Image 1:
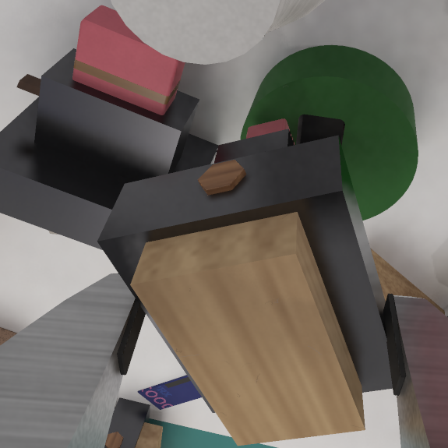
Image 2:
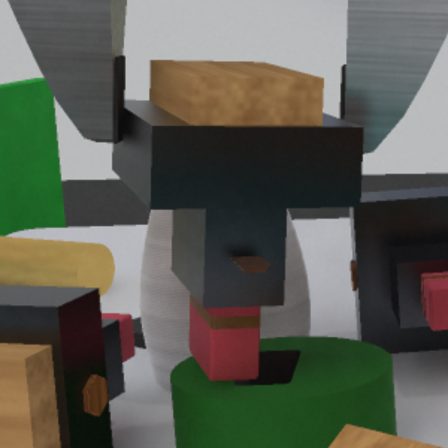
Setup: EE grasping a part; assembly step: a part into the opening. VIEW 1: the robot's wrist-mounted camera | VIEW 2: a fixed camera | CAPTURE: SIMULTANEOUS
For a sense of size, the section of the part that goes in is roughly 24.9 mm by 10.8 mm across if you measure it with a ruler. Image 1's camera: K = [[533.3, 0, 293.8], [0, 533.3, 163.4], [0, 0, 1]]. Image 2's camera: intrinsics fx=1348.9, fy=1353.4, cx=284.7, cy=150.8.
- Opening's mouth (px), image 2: [268, 367]
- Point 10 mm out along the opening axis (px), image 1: [313, 178]
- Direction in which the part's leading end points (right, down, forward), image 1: [0.03, -0.57, 0.82]
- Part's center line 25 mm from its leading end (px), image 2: [225, 254]
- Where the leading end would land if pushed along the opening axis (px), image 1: [280, 155]
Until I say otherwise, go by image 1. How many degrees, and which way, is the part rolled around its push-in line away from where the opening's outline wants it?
21° counterclockwise.
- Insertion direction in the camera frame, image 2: [0.07, 0.99, 0.12]
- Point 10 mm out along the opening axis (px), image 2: [265, 323]
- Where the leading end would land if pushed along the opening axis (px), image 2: [222, 370]
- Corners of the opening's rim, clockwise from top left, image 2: [248, 351], [301, 349], [290, 384], [232, 386]
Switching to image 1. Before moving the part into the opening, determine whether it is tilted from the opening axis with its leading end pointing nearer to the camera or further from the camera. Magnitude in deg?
1° further
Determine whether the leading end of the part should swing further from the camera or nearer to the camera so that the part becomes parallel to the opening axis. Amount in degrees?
1° nearer
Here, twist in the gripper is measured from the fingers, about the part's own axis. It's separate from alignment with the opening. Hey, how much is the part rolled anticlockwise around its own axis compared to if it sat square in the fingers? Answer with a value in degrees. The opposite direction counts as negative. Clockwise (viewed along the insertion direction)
21
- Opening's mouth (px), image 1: [316, 157]
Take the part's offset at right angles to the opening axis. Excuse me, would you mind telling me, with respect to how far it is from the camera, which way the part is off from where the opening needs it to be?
Too far from the camera
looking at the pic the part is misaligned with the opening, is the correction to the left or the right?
to the right
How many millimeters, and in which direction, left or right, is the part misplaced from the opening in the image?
10.1 mm, left
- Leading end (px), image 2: [222, 364]
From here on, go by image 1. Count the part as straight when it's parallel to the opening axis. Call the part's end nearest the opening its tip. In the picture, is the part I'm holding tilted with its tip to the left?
Yes
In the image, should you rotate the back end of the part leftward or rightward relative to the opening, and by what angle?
Leftward, 6°
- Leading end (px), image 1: [280, 157]
